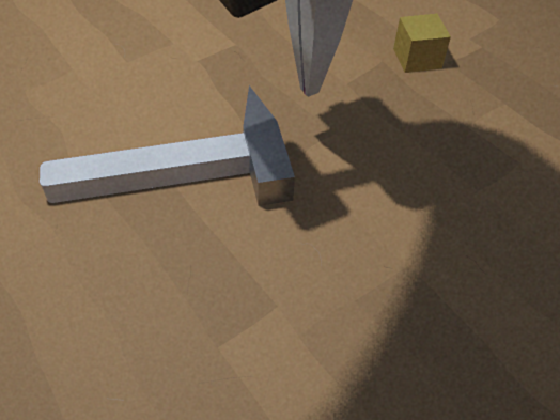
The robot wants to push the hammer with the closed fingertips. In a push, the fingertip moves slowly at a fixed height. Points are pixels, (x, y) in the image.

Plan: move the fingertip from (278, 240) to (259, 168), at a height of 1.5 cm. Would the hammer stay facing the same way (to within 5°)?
Yes

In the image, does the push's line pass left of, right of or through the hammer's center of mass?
Through it

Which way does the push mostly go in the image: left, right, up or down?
up
